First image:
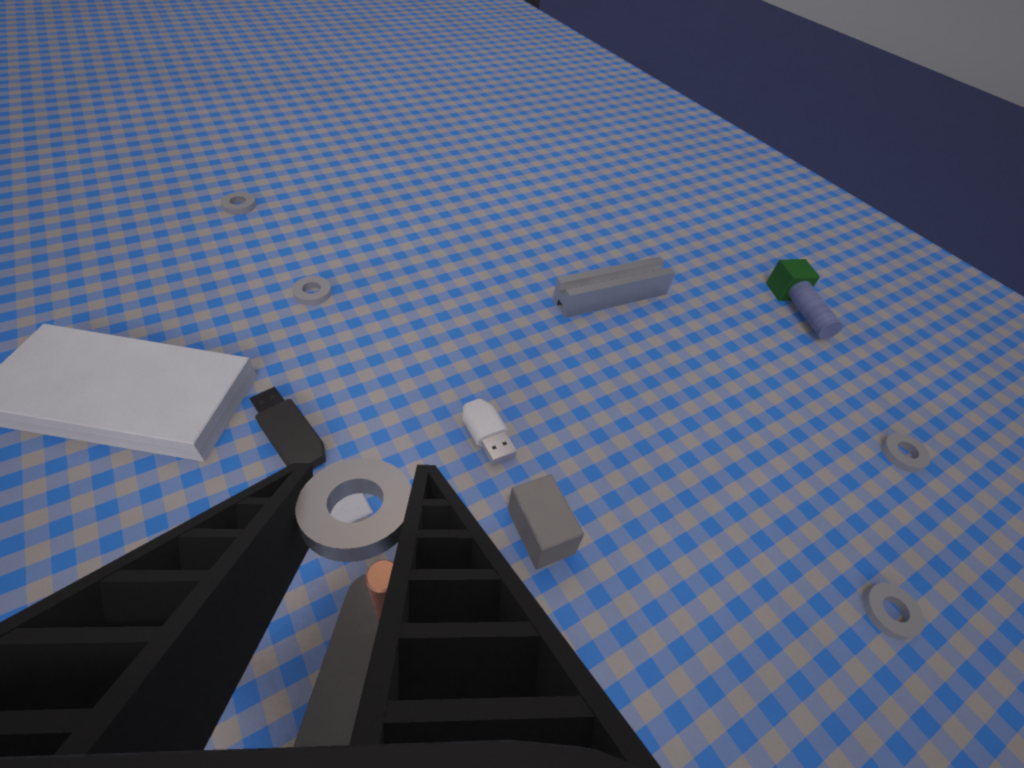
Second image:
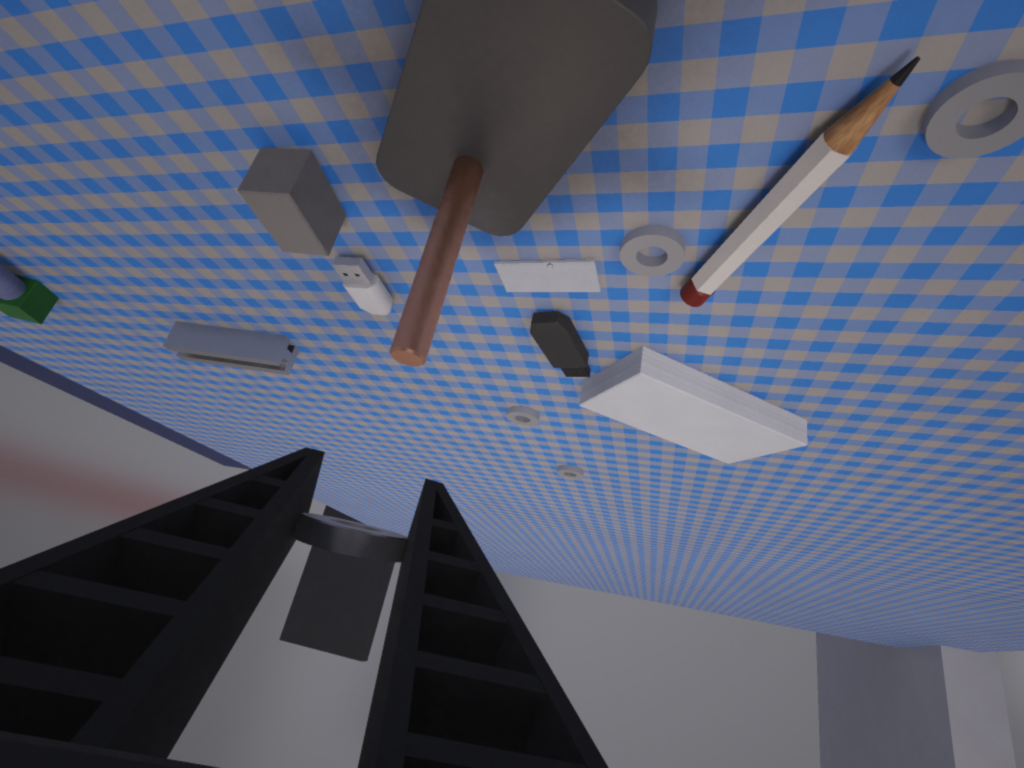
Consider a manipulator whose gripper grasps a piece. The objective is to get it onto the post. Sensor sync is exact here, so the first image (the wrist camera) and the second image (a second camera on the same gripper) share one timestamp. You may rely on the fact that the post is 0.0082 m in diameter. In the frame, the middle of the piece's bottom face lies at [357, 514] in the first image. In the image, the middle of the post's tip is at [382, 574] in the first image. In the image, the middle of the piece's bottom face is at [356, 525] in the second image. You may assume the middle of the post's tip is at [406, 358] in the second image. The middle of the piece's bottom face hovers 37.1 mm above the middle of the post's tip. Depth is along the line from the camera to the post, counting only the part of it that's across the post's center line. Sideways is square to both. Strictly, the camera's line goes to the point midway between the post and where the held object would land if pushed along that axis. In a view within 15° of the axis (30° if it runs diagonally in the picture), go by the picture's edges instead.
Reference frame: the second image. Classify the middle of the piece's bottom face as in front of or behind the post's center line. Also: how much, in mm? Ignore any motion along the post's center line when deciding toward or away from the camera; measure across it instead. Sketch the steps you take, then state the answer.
The second image: leading end at [356, 525], post at [406, 358]
The first image: leading end at [357, 514], post at [382, 574]
Let g be the gap along the axis, d the offset away from the second image's camera, and s the offset to the right in the second image
s ≈ 0.5 mm
In the second image it looks 32.6 mm out along the axis: 0.91 g + 0.41 d = 32.6
In the first image it looks 11.7 mm out along the axis: 0.37 g + 0.85 d + 0.36 s = 11.7
Solving: g = 37.0 mm, d = -2.5 mm
So: in front, 2.5 mm
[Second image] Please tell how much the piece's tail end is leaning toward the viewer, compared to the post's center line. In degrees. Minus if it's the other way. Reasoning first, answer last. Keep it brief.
If it were straight, the piece would be seen about 83° from end-on
It's seen about 94° from end-on
Its tail end leans 94 - 83 = 11° away from the viewer, so its leading end points toward the viewer
So: -11
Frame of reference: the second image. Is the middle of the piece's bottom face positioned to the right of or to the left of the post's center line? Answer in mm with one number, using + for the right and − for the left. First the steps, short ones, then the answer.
Leading end at [356, 525], post at [406, 358]
Gap along the axis ≈ 37.1 mm
Pushed straight on, it lands at [410, 354]
Its miss has a component of 2.5 px to the right
Scale that way ≈ 4.68 px/mm
Offset = 2.5 / 4.68 = 0.5 mm
So: 0.5
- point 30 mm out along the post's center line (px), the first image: [368, 518]
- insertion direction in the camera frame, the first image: [-0.09, 0.64, 0.76]
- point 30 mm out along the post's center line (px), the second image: [364, 490]
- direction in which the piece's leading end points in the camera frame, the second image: [0.23, -0.94, 0.24]
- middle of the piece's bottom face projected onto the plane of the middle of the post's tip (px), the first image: [378, 585]
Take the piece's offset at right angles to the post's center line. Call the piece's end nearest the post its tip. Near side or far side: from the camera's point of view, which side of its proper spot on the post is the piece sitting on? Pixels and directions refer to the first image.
Near side
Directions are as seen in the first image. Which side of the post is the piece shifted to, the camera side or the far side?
The camera side, 2.3 mm.
